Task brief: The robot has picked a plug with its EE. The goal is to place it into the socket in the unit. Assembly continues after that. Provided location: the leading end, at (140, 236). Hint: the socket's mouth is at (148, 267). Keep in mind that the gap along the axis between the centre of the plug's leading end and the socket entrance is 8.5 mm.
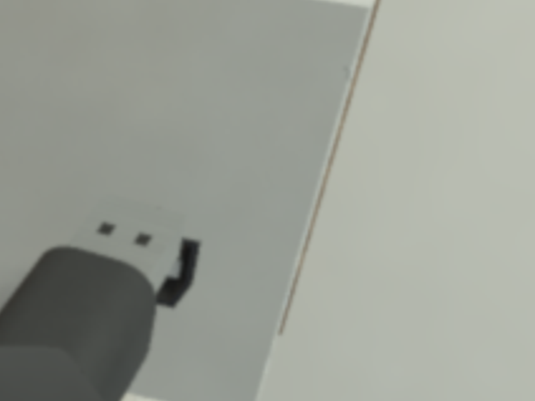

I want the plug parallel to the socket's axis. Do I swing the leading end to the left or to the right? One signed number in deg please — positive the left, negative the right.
7

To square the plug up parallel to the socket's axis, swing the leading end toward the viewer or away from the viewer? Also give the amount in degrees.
1° toward

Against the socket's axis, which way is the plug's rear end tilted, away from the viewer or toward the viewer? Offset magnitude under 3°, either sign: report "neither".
neither

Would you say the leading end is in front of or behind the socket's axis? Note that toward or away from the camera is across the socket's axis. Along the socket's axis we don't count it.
in front

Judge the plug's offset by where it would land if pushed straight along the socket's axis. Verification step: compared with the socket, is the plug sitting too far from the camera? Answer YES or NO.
NO
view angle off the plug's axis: 36°
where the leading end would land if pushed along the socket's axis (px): (161, 186)
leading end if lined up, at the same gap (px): (128, 316)
